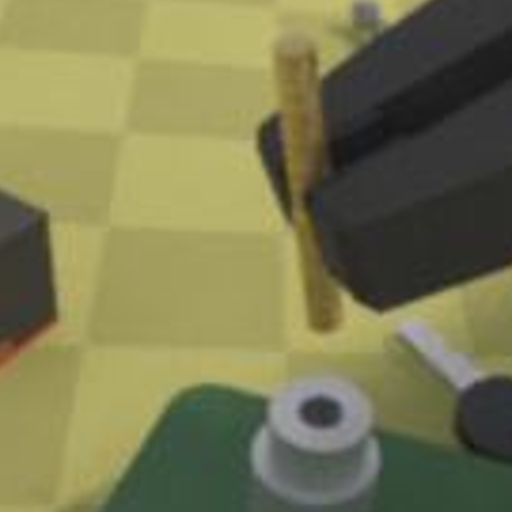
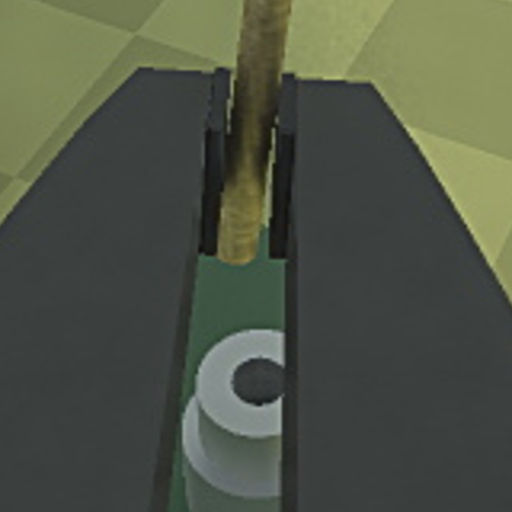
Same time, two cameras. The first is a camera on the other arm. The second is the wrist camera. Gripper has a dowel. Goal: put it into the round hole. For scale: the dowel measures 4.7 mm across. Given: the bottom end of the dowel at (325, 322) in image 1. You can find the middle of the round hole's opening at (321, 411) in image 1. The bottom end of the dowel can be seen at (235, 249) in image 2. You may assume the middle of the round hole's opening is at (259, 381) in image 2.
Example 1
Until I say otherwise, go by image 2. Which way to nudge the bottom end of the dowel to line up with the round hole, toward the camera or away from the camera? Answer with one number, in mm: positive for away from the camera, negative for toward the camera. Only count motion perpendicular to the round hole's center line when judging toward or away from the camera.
-2.7

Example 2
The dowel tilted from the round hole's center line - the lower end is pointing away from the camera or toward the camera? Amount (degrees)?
toward, 8°

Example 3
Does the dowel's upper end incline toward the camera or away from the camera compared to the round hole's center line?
away

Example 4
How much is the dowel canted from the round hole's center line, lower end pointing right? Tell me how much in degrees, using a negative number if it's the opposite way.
-7

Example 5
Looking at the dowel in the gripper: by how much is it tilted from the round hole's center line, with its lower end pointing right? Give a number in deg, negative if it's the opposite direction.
-7
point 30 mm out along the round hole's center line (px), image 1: (341, 244)
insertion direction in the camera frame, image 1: [-0.16, 0.76, 0.63]
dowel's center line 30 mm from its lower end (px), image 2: (265, 20)
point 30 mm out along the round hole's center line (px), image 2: (256, 205)
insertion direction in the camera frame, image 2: [-0.03, 0.79, 0.61]
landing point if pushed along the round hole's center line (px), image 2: (238, 362)
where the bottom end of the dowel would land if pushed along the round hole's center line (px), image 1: (313, 429)

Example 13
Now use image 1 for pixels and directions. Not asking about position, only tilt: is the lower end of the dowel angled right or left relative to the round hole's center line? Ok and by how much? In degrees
right, 10°

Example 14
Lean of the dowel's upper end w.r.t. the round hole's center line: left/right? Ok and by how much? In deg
left, 10°
